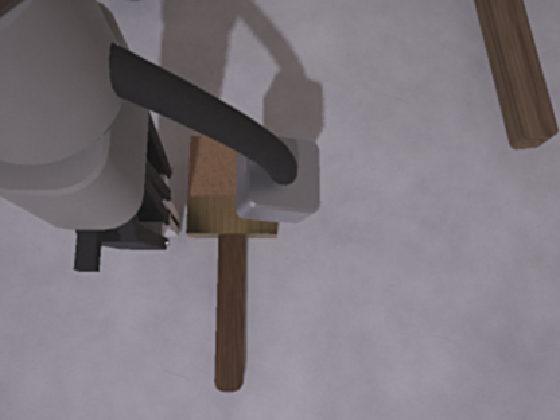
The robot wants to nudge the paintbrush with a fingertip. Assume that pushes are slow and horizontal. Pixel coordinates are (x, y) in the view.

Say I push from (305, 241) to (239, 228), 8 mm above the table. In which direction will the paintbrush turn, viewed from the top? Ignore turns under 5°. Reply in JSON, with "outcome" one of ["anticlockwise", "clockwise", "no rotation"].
{"outcome": "no rotation"}

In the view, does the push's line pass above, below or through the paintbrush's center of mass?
Through it

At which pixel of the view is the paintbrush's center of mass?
(232, 227)

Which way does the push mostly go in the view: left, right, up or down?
left
